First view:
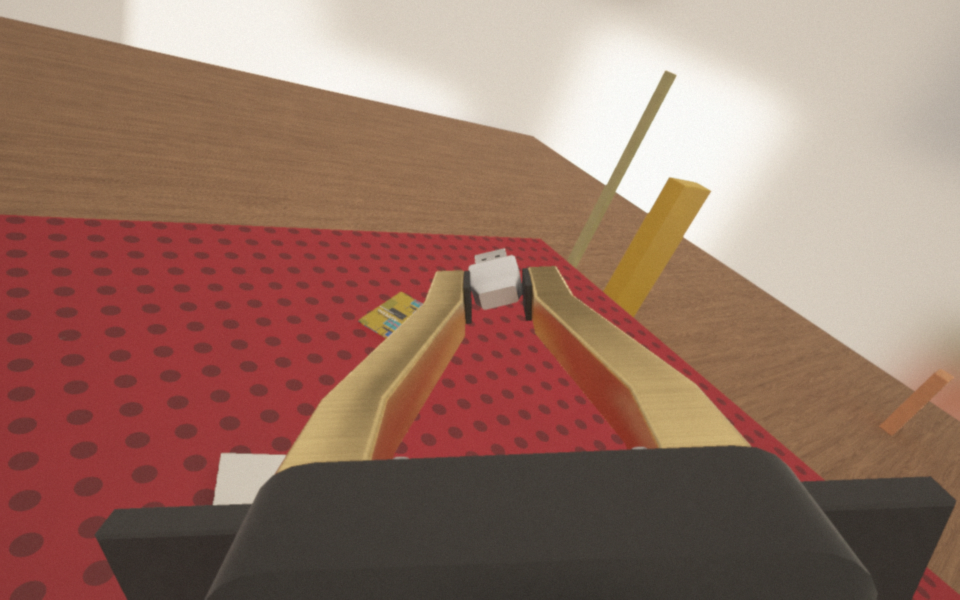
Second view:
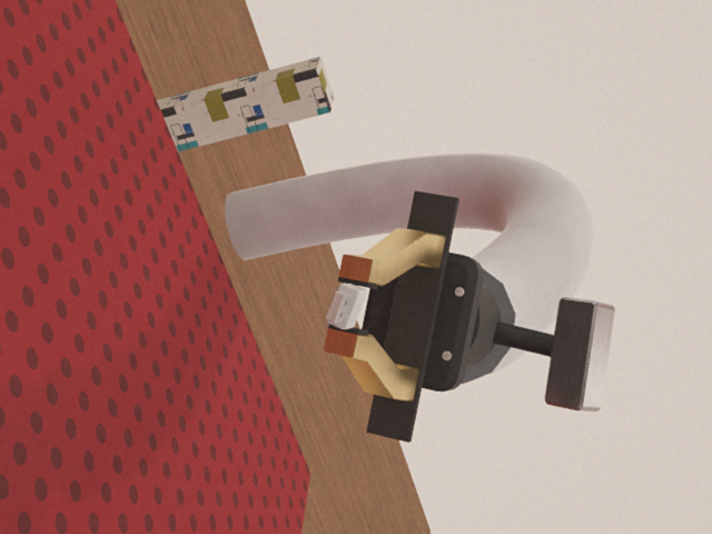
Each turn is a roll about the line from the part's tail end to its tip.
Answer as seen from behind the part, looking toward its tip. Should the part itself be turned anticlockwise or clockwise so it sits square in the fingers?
clockwise

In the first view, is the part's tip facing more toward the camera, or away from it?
away

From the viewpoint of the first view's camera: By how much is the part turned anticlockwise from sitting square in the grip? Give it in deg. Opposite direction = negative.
11

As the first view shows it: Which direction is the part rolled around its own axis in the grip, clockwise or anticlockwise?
anticlockwise

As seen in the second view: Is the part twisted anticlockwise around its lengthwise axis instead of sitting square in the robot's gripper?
no
